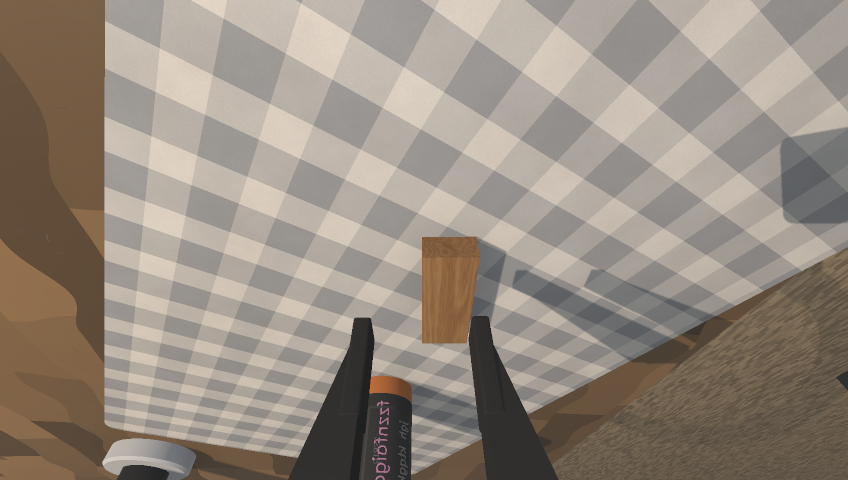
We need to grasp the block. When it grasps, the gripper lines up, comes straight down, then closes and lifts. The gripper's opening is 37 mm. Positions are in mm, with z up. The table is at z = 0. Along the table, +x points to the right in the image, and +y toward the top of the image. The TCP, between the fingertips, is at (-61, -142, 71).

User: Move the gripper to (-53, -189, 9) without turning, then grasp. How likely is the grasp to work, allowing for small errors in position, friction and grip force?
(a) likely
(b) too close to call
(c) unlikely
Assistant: c

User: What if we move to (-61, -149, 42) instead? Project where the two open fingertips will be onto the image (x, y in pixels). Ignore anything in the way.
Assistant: (380, 283) and (461, 282)

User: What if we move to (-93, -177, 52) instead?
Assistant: (318, 337) and (394, 336)

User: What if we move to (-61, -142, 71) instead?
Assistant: (373, 329) and (470, 328)

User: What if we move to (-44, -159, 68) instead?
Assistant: (417, 344) and (504, 343)
